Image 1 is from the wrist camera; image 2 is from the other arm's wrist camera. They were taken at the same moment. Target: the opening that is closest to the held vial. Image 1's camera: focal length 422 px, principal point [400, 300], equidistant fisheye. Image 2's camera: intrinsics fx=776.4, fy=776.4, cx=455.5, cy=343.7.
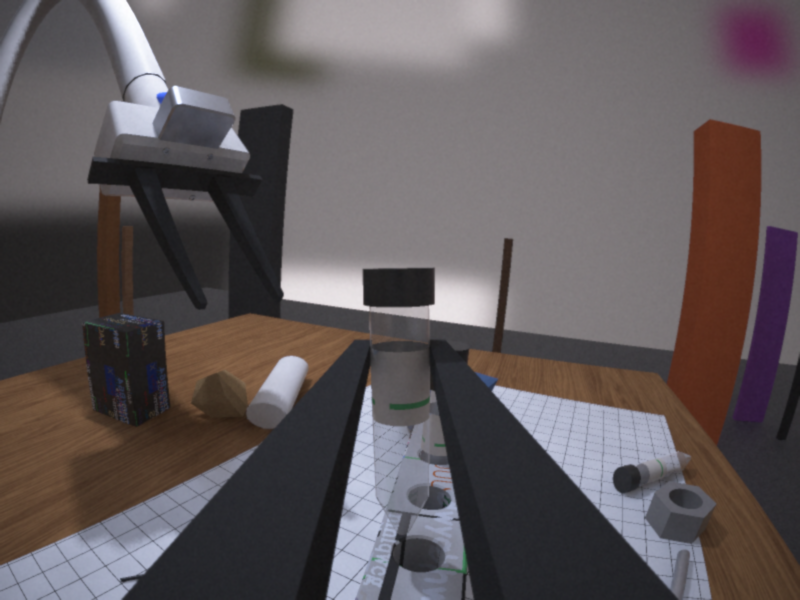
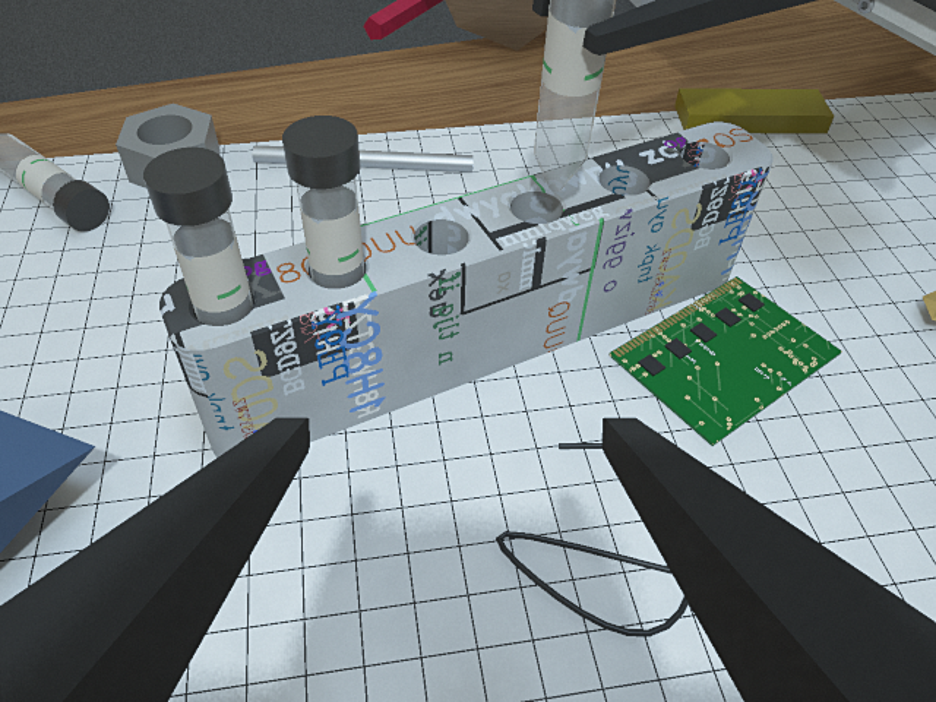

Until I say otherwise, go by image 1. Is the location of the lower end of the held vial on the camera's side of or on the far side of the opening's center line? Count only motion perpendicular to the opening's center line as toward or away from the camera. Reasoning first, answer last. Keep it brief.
Image 1: tip at [402, 531], opening at [419, 552]
Image 2: tip at [555, 187], opening at [536, 205]
Let g be the gap along the axis, d the offset away from image 1's camera, and s the offset to the right in image 1
s ≈ -6.2 mm
In image 1 it looks 6.4 mm out along the axis: 0.73 g + 0.68 d + 0.02 s = 6.4
In image 2 it looks 6.0 mm out along the axis: 0.79 g - 0.37 d + 0.48 s = 6.0
Solving: g = 10.6 mm, d = -1.7 mm
=> camera's side
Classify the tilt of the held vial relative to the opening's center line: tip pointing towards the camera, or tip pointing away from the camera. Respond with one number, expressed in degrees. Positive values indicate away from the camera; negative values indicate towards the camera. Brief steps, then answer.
If it were straight, the held vial would be seen about 50° from end-on
It's seen about 54° from end-on
Its top leans 54 - 50 = 4° away from the camera, so its tip points towards the camera
=> -4
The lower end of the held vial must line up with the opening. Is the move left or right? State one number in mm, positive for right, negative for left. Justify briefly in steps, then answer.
Tip at [402, 531], opening at [419, 552]
Gap along the axis ≈ 10.5 mm
Pushed straight in, it lands at [400, 554]
Its miss has a component of 18.8 px left
Scale that way ≈ 3.02 px/mm
Offset = 18.8 / 3.02 = 6.2 mm
=> +6.2
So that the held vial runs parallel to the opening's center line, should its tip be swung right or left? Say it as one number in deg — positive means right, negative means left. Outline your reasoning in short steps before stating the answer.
Tip at [402, 531]
50 mm back along its center line: [400, 384]
If it were straight, that would be at [416, 388]
The difference has a component of 17.5 px left
At about 3.65 px/mm, that's 17.5 / 3.65 = 4.8 mm
Its top leans asin(4.8 / 50) = 6° that way, so its tip points right
=> -6
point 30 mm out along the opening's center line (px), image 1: [429, 481]
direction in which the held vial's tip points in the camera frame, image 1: [0.02, 1.00, 0.08]
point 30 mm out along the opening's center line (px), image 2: [546, 125]
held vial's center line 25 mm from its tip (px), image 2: [564, 123]
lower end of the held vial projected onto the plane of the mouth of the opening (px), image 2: [551, 214]
